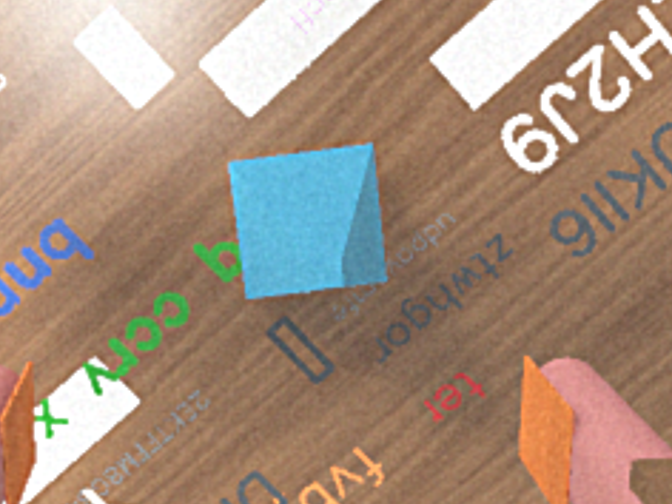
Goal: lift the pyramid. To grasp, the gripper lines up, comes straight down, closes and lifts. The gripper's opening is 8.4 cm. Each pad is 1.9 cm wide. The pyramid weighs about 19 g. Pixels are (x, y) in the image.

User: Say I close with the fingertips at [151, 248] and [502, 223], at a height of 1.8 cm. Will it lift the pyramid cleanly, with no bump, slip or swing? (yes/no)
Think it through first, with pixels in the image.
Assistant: Way in: clear.
The fingers overlap it by 2.1 cm from their tips.
Width at the pads: 2.2 cm
Once gripped, the pads press on it about 20° from head-on.
Weight: about 19 g
Center of mass: [313, 235], 0.2 cm horizontally from the middle of where it's gripped
The pads can hold that.
Answer: yes
